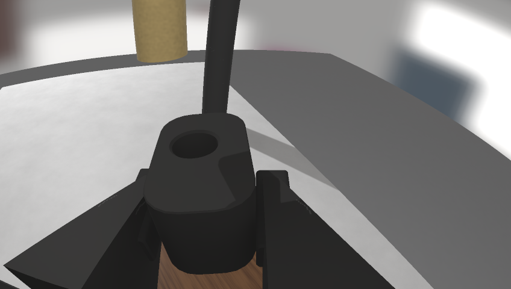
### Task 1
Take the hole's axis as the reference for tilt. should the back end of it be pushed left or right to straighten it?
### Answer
left

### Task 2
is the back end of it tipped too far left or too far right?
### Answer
right

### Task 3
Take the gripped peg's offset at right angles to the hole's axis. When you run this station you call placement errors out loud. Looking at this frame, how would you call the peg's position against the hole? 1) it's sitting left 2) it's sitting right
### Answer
1

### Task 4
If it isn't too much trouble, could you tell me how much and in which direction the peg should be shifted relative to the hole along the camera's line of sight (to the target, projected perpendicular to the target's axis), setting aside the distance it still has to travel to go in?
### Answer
3 mm toward the camera

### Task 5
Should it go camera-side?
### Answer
Yes.

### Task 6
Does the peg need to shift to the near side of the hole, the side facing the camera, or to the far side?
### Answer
near
